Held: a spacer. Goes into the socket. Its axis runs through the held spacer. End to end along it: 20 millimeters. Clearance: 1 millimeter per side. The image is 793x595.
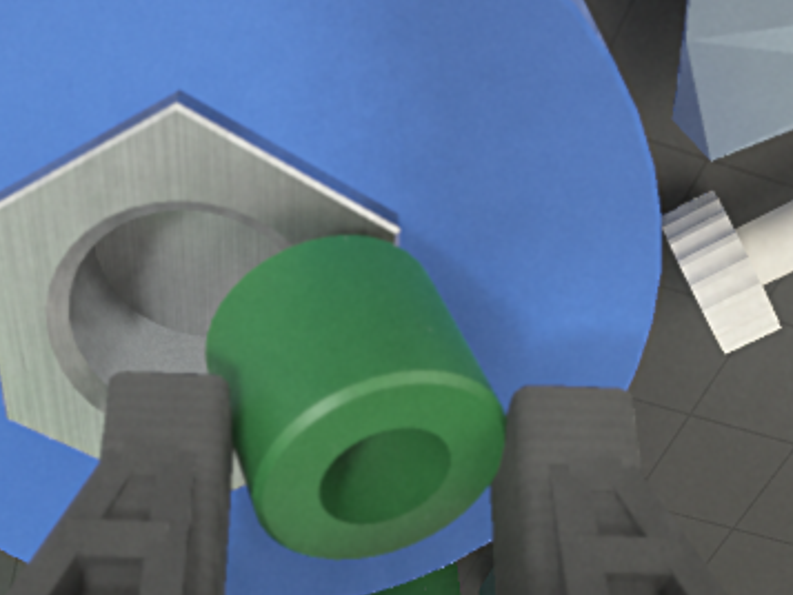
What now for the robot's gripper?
Tilt the spacer's tail end 18° left and 6° closer to the camera, pivoting on its leading end. Shift the spacer 13.6 mm left and 4.7 mm farther from the camera. Then guide it straight in.
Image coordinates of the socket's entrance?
(189, 332)
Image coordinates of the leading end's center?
(322, 336)
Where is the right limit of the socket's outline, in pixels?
(312, 344)
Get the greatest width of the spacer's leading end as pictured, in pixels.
241 px
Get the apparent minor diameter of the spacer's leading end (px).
174 px
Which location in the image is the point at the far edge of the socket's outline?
(184, 429)
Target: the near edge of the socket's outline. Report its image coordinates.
(194, 220)
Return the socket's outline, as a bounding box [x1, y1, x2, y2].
[65, 220, 312, 429]
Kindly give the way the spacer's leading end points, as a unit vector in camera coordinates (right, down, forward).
[-0.27, -0.72, 0.64]
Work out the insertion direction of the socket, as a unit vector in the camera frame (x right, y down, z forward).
[0.02, -0.65, 0.76]
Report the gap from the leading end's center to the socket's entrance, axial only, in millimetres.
5.5 mm
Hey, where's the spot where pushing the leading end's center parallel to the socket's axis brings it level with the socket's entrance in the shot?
(322, 306)
